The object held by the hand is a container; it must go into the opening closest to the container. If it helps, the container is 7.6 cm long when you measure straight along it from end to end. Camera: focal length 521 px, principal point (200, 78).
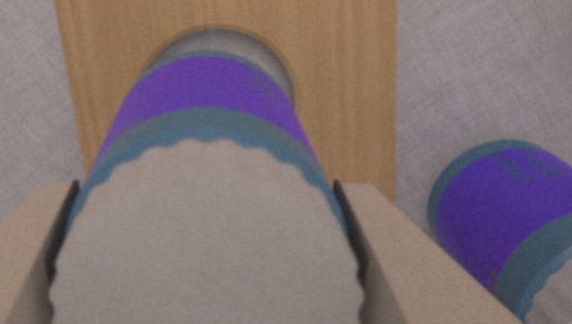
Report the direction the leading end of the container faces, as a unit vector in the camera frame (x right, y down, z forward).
[0.01, -0.28, 0.96]

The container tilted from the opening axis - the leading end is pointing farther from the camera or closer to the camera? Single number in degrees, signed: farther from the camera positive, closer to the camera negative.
0.0

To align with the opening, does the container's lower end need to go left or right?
Right

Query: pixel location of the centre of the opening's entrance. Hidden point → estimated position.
(216, 107)

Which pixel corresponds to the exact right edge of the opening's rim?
(295, 105)

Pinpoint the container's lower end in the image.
(205, 135)

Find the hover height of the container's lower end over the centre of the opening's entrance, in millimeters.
24.9

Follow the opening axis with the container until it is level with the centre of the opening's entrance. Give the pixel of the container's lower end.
(205, 107)
